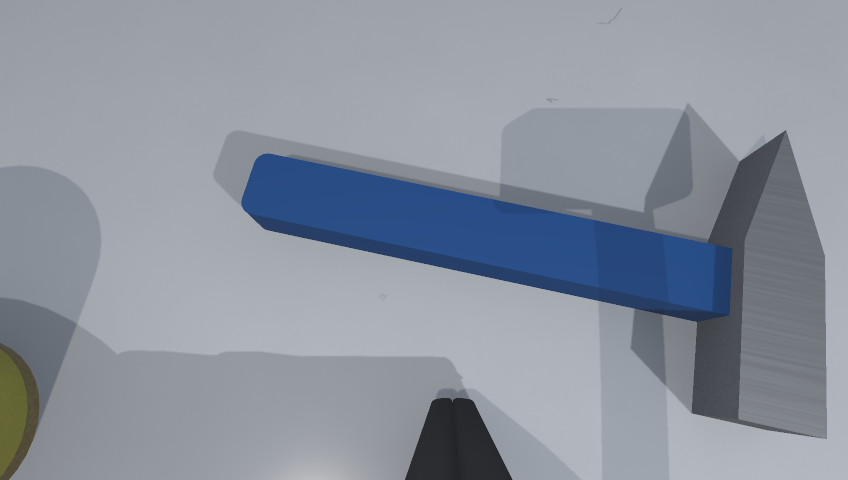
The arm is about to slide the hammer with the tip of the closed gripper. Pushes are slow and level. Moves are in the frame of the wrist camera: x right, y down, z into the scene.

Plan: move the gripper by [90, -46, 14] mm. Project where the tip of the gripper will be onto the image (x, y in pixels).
[716, 254]

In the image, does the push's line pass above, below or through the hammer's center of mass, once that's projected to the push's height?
Above it

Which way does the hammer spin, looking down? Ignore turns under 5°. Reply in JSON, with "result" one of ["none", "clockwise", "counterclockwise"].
{"result": "clockwise"}
